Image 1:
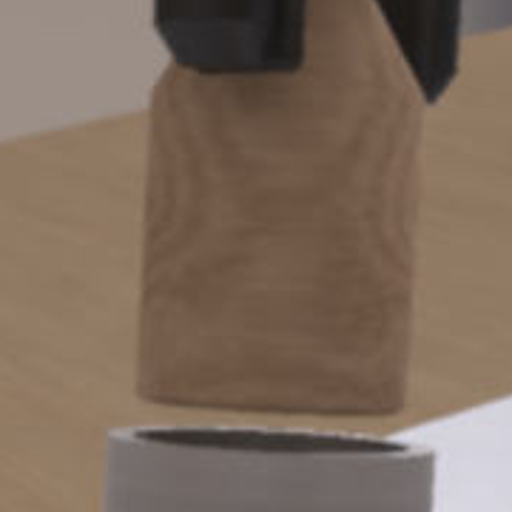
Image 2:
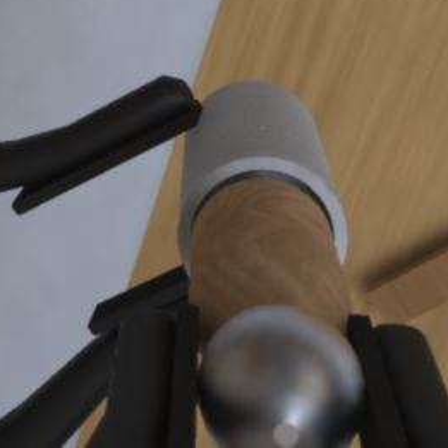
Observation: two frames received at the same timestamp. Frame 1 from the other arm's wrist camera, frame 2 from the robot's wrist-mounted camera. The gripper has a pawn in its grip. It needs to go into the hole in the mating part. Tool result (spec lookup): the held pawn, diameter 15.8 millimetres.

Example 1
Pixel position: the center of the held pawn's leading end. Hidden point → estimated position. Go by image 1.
(269, 406)
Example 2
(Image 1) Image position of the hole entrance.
(269, 440)
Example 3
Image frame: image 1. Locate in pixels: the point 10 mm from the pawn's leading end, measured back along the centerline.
(278, 236)
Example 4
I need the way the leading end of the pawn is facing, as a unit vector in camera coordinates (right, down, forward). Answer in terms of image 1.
[-0.05, 1.00, 0.07]
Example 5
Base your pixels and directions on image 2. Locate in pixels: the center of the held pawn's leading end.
(260, 244)
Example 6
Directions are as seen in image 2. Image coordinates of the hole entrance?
(261, 238)
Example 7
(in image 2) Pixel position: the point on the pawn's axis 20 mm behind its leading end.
(271, 325)
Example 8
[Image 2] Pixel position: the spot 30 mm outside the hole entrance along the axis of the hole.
(277, 366)
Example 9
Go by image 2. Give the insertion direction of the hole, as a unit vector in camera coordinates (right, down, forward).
[0.08, -0.17, 0.98]
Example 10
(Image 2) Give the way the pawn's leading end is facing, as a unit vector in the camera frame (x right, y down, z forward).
[0.07, -0.17, 0.98]
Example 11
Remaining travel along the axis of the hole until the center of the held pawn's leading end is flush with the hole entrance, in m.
0.0020 m
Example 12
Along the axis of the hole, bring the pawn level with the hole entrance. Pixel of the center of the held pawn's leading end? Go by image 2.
(260, 237)
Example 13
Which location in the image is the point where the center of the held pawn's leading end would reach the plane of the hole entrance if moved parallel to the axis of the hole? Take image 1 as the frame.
(267, 440)
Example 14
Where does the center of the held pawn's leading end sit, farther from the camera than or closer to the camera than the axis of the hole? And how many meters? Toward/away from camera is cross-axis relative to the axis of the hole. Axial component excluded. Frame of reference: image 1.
0.0002 m closer
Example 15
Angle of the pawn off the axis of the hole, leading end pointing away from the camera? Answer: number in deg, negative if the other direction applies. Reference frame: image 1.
0
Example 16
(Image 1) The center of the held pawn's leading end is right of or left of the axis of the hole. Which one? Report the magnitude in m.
0.0001 m left
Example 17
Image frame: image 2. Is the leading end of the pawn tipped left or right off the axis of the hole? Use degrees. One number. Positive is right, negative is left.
0
